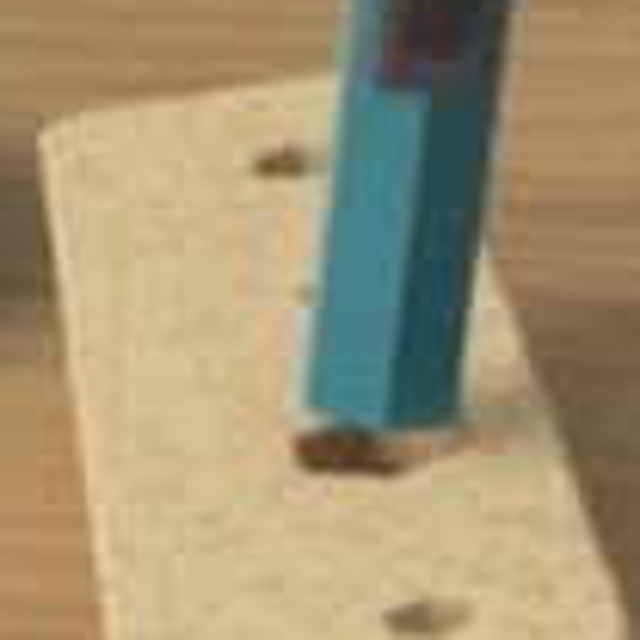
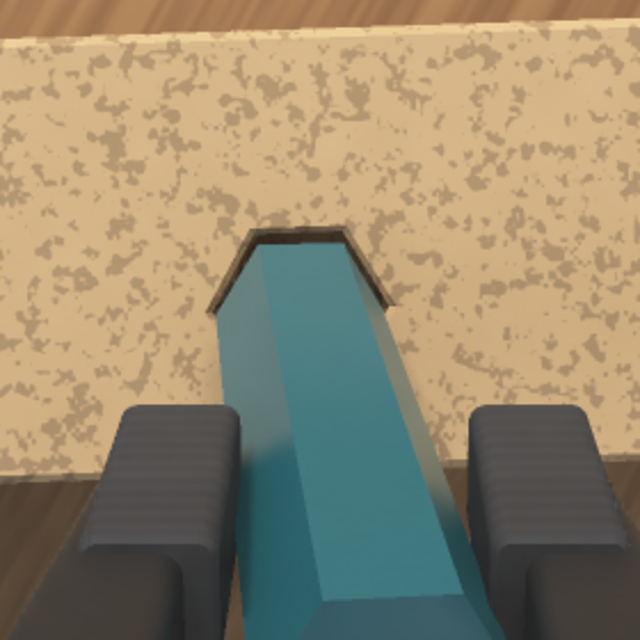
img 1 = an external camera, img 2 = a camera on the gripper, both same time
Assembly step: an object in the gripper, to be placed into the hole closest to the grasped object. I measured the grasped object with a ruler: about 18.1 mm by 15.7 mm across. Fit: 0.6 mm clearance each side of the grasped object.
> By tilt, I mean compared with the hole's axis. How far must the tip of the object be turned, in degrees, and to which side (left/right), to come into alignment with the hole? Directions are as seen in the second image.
6 degrees, right

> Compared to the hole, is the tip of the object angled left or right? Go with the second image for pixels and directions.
Left.

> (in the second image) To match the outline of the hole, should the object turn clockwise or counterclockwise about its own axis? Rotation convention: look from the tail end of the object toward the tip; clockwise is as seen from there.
Counterclockwise

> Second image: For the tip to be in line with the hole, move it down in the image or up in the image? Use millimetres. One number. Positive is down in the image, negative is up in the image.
0

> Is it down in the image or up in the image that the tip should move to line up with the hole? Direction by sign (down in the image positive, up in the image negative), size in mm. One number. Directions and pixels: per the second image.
0

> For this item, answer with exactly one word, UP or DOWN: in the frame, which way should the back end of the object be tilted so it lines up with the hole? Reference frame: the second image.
UP

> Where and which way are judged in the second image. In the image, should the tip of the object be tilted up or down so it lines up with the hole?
down
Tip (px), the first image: (376, 408)
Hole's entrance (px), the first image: (381, 440)
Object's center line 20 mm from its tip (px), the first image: (401, 221)
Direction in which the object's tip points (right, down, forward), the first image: [-0.11, 0.97, 0.20]
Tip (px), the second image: (300, 313)
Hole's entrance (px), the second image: (300, 309)
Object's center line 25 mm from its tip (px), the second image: (322, 410)
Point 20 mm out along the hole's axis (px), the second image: (294, 331)
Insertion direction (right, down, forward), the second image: [-0.01, -0.02, 1.00]
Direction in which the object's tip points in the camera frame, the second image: [-0.12, -0.28, 0.95]
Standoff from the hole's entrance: 4 mm
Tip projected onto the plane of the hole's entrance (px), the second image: (301, 309)
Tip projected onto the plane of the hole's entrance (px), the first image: (381, 440)
